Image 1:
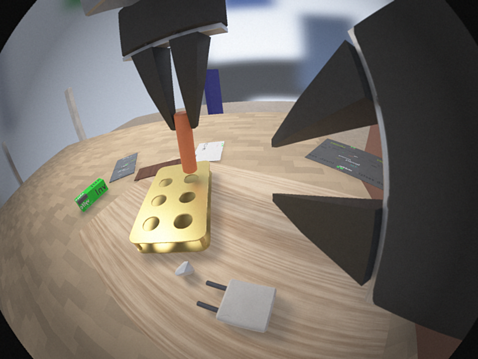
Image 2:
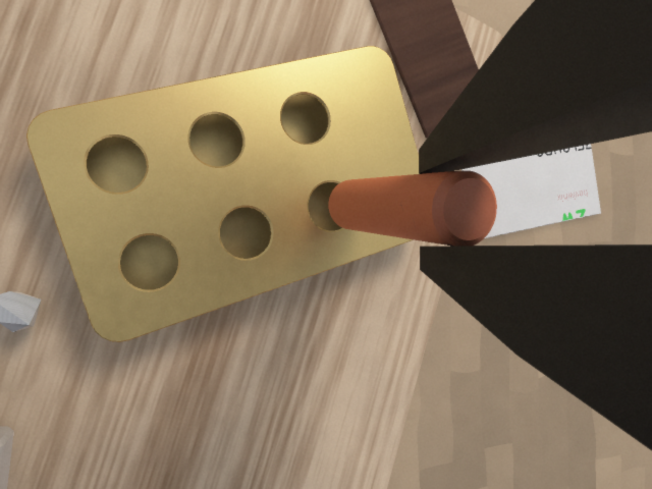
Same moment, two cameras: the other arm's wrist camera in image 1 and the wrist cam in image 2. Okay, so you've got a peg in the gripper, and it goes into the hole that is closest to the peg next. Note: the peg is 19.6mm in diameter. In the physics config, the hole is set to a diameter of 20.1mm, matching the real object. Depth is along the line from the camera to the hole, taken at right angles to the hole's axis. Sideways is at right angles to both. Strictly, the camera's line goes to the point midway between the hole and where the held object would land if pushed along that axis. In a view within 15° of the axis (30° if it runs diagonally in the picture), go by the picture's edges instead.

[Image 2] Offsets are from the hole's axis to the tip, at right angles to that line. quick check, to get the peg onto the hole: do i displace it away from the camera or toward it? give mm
toward the camera, 3.9 mm
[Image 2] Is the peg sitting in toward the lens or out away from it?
out
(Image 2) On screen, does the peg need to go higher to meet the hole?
Yes
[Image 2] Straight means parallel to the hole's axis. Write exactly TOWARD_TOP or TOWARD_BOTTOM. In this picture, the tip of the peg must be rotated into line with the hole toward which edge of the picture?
TOWARD_BOTTOM
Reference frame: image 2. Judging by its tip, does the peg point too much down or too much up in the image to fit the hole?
up
